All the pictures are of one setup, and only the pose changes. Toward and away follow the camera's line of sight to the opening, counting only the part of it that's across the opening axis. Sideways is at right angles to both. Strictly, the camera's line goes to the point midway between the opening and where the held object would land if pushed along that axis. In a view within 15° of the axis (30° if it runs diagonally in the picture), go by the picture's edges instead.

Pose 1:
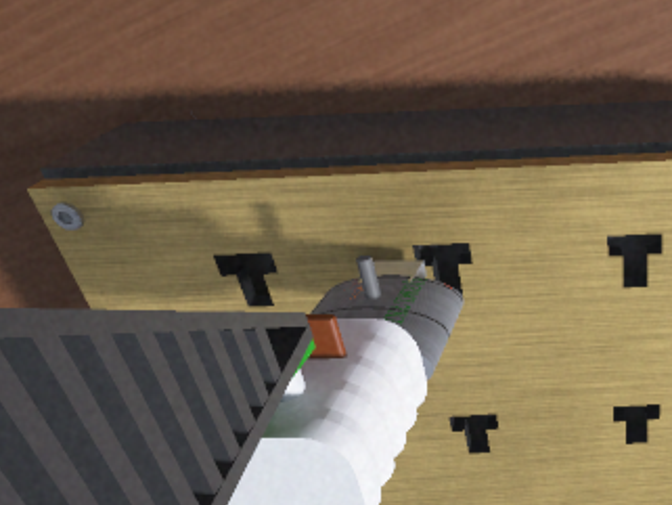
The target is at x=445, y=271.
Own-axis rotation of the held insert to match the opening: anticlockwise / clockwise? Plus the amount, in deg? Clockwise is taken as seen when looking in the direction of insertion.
0.0°
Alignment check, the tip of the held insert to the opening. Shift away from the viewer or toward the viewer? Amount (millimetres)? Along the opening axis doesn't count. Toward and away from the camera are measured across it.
toward, 4.4 mm
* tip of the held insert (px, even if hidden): x=404, y=283
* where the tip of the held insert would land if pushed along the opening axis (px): x=407, y=275
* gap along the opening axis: 4.4 mm

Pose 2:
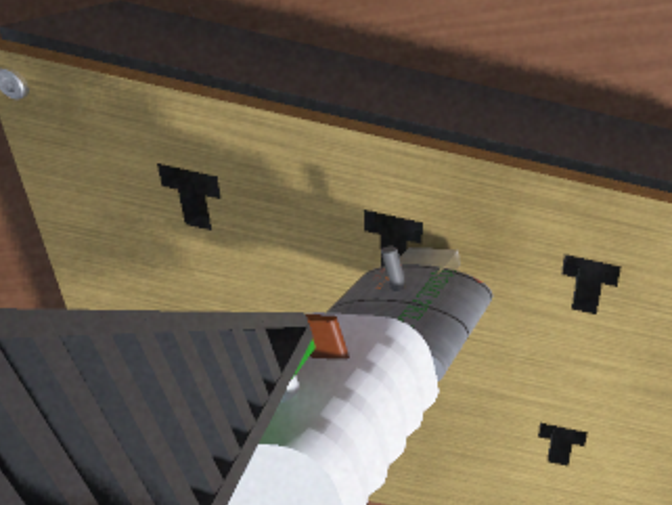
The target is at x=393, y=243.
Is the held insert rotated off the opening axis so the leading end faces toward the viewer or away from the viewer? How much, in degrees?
toward, 4.2°
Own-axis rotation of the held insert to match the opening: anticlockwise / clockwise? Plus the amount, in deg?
clockwise, 12.2°
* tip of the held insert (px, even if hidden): x=439, y=272
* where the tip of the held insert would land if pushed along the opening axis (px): x=442, y=267
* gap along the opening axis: 2.4 mm

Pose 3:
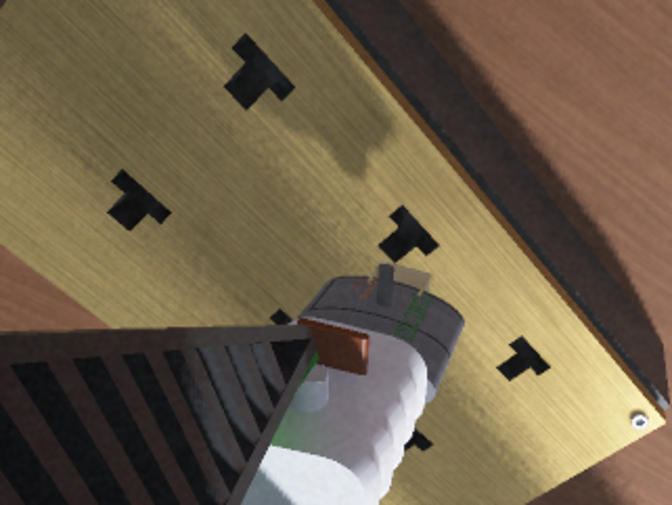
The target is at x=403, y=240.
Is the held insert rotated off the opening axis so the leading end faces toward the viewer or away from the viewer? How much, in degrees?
away, 0.2°
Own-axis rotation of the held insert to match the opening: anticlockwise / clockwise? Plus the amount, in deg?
clockwise, 38.7°
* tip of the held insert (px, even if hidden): x=405, y=289
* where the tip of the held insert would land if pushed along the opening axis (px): x=425, y=248
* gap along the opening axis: 22.4 mm

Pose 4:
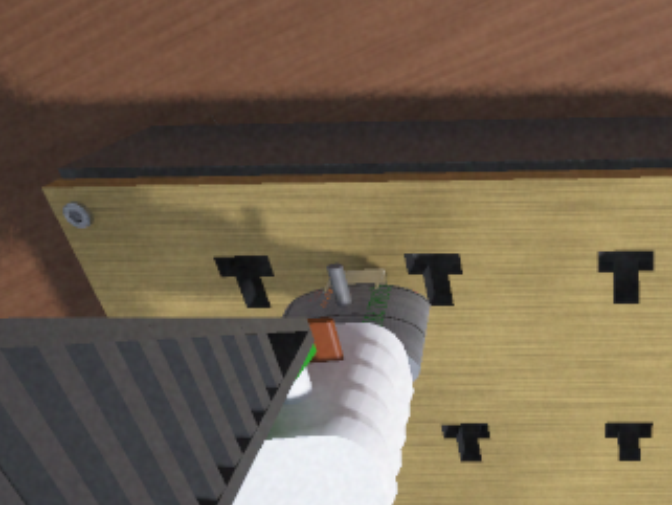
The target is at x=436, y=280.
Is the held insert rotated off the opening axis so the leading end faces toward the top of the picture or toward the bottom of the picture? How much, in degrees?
down, 1.2°
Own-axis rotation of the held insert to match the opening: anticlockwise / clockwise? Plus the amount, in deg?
anticlockwise, 0.7°
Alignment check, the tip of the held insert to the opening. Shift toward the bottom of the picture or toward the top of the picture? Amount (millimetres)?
up, 0.8 mm
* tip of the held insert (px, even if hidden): x=364, y=293
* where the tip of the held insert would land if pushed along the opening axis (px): x=371, y=283
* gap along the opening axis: 5.2 mm

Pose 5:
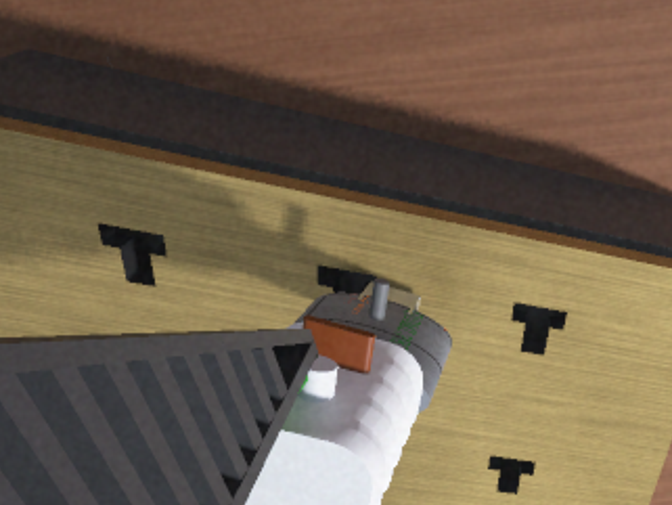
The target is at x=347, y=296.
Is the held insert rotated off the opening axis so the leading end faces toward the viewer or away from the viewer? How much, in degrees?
away, 5.2°
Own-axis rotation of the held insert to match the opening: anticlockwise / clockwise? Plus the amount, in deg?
anticlockwise, 5.3°
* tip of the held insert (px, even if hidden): x=392, y=310
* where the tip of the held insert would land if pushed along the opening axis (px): x=394, y=306
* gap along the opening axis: 2.1 mm

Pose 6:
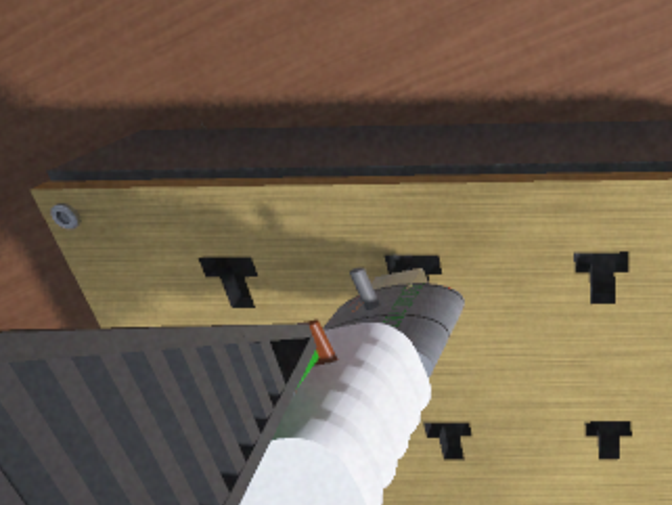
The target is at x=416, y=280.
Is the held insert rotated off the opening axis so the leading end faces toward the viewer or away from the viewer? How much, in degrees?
away, 0.4°
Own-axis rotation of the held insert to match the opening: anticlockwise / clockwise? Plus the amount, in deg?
clockwise, 10.6°
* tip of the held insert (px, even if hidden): x=409, y=294
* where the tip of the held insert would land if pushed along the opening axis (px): x=417, y=281
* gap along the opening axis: 7.3 mm
